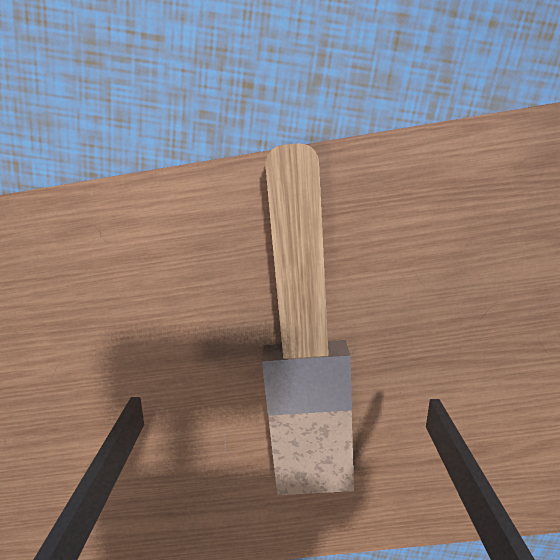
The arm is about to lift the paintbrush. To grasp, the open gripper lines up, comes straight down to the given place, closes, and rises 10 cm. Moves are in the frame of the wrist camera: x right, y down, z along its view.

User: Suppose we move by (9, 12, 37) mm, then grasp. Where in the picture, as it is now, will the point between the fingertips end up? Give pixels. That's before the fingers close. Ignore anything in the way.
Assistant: (303, 411)

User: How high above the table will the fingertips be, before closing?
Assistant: 6 mm

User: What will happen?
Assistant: It's held firmly, and lifts cleanly.
